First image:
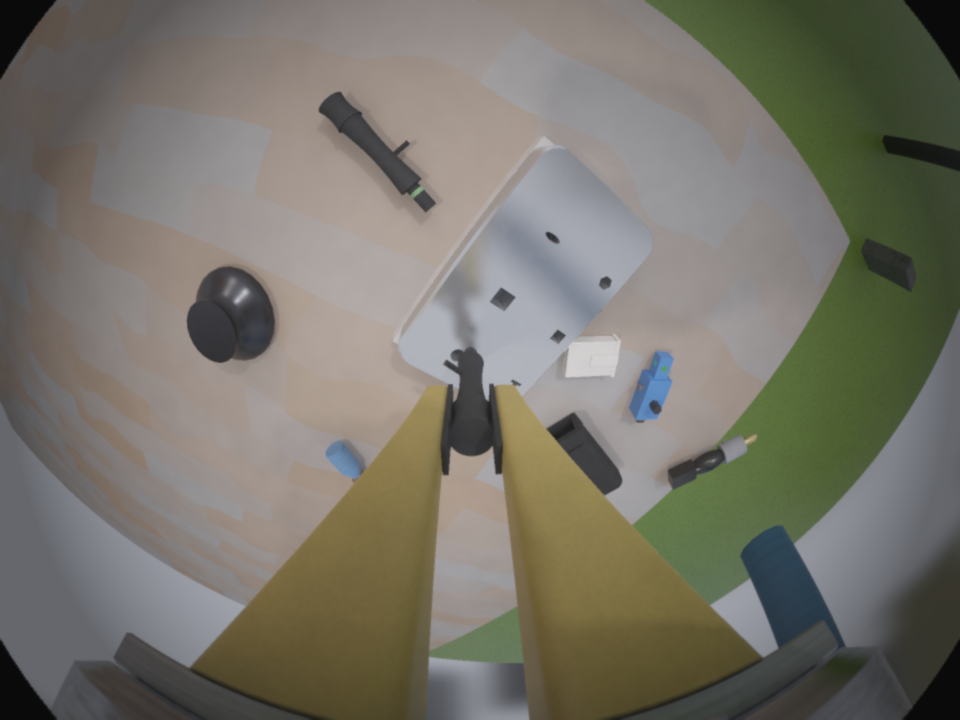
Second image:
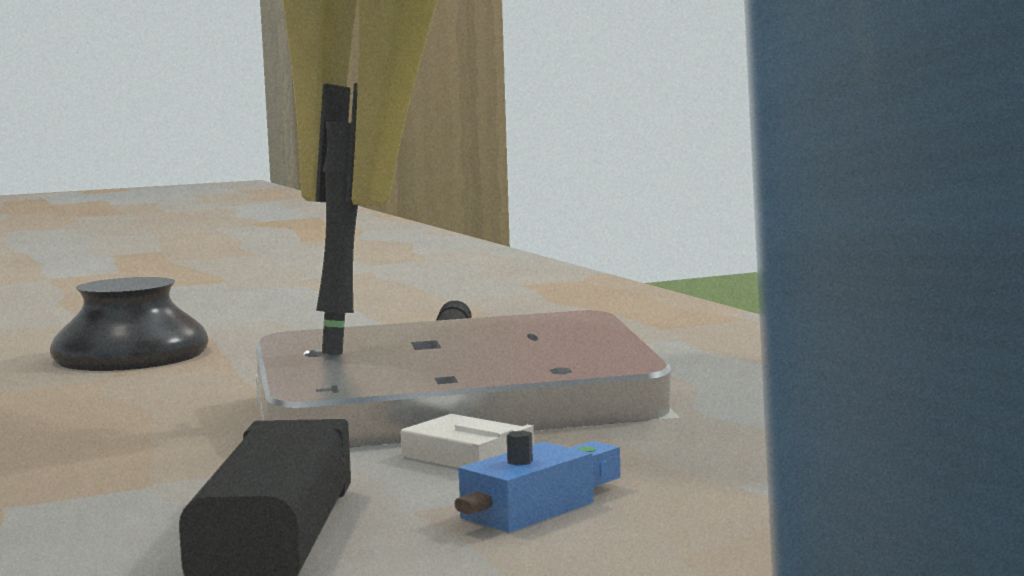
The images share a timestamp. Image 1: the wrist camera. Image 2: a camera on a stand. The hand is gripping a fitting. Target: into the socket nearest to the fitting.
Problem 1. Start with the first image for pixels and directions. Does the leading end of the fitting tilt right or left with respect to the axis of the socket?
Right
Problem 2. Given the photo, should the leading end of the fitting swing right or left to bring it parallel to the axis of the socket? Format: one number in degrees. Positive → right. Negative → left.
-3.6
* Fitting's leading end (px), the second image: (332, 353)
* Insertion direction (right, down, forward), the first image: [-0.11, -0.55, 0.83]
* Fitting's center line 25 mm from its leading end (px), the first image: (470, 375)
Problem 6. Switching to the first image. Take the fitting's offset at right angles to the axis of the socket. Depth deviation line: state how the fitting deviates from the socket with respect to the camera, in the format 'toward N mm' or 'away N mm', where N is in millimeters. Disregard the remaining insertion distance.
toward 0.8 mm
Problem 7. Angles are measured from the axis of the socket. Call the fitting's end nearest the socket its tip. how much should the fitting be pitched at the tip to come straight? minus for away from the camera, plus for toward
+13.0°
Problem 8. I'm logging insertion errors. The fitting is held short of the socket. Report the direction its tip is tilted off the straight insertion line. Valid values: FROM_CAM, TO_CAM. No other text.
FROM_CAM
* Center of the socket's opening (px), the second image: (315, 353)
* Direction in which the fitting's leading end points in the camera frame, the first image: [-0.03, -0.36, 0.93]
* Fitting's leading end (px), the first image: (470, 353)
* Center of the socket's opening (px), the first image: (457, 355)
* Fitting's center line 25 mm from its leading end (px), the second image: (337, 269)
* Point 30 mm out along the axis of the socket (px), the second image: (311, 255)
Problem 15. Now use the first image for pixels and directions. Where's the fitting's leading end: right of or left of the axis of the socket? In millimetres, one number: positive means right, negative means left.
5.9
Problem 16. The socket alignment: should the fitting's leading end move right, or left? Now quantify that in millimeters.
5.9 mm left
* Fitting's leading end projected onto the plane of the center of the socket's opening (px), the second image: (332, 356)
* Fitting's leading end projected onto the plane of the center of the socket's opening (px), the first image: (470, 352)
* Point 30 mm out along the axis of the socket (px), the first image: (462, 398)
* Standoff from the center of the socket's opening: 0.8 mm
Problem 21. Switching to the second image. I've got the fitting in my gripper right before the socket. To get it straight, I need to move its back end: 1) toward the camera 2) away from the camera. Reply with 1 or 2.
1
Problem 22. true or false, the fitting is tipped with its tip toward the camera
true
